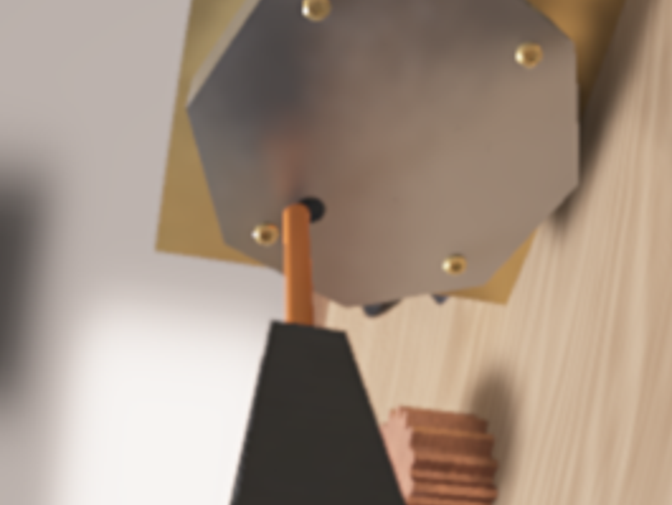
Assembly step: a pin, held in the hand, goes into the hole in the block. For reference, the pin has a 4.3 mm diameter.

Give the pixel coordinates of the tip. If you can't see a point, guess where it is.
(296, 213)
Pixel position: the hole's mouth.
(310, 210)
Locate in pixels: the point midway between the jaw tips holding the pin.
(301, 349)
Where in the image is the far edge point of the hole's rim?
(311, 223)
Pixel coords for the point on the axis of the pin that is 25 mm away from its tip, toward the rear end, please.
(299, 301)
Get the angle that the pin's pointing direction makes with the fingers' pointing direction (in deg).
6°
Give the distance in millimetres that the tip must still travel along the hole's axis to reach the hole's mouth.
2.0 mm
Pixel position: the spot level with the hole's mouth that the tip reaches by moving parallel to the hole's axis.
(296, 207)
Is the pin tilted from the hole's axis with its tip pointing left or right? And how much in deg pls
right, 1°
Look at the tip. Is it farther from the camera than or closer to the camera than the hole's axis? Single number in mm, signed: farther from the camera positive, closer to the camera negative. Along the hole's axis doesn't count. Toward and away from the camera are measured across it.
-0.8
